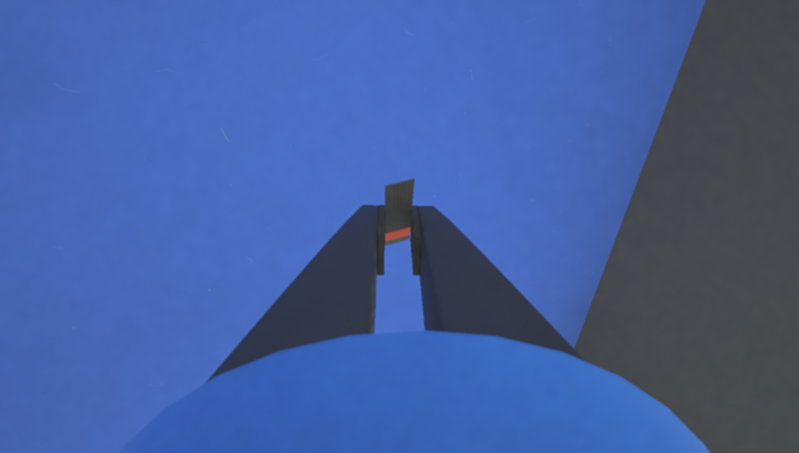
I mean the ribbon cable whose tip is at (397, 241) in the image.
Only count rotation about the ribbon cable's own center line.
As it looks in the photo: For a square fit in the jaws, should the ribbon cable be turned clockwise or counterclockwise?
clockwise
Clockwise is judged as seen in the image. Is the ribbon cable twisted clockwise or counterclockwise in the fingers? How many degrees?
17° counterclockwise
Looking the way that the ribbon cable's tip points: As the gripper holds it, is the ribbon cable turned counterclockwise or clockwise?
counterclockwise
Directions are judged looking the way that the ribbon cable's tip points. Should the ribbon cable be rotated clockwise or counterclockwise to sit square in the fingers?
clockwise
